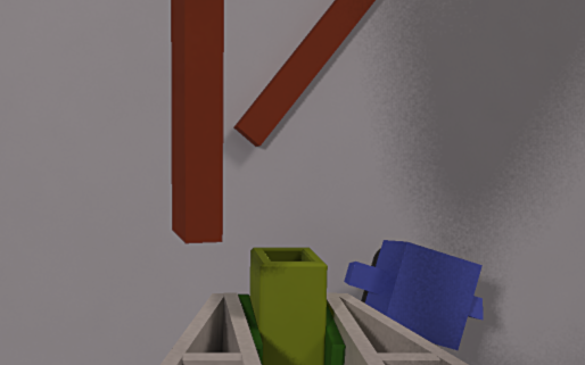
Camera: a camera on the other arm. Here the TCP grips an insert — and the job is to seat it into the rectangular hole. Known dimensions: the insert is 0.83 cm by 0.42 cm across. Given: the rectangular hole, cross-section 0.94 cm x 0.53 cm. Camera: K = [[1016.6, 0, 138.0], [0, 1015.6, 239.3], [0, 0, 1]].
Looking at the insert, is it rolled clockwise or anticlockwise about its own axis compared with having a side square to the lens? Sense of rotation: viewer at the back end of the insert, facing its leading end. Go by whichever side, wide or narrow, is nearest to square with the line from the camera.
Anticlockwise
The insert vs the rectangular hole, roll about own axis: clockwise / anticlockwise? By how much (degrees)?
Anticlockwise, 8°
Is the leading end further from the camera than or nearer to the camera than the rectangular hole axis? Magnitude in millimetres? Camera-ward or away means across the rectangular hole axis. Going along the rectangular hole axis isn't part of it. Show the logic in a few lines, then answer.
Leading end at (196, 235), rectangular hole at (287, 254)
Gap along the axis ≈ 6.0 mm
Pushed straight in, it lands at (195, 287)
Its miss has a component of 34.6 px nearer to the camera
Scale that way ≈ 1.53 px/mm
Offset = 34.6 / 1.53 = 22.6 mm
Answer: Nearer, 22.6 mm
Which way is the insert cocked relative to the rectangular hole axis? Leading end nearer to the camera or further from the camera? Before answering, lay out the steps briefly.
If it were straight, the insert would be seen about 81° from end-on
It's seen about 79° from end-on
Its back end leans 81 - 79 = 2° nearer to the camera, so its leading end points further from the camera
Answer: Further
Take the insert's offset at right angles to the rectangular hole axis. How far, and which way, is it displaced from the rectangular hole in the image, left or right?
11.1 mm left
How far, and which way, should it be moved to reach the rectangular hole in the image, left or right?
11.1 mm right
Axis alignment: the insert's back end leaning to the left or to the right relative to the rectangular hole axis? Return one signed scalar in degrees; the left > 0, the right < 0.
0
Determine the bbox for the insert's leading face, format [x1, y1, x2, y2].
[171, 228, 222, 243]
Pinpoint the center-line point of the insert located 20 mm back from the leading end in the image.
(196, 55)
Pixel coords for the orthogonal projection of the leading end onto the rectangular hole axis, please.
(288, 210)
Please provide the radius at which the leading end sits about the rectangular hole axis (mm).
25.2 mm
